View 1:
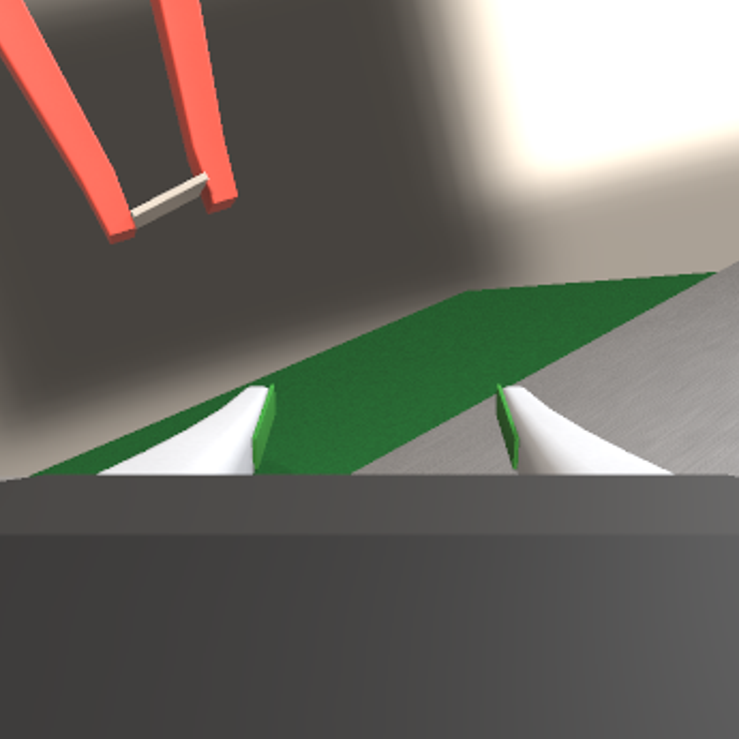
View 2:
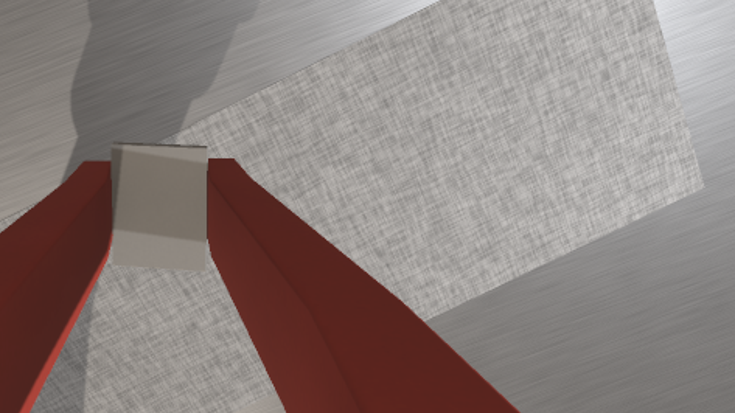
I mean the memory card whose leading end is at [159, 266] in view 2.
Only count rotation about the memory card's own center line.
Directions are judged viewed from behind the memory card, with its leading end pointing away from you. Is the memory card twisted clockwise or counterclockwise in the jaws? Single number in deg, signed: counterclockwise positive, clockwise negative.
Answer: -10
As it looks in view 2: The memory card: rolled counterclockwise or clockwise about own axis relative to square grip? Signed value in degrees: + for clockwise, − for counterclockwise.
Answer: 10
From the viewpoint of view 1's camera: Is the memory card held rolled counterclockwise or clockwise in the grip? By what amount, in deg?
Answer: Counterclockwise, 10°
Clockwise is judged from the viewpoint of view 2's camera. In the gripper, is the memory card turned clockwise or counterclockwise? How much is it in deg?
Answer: Clockwise, 10°
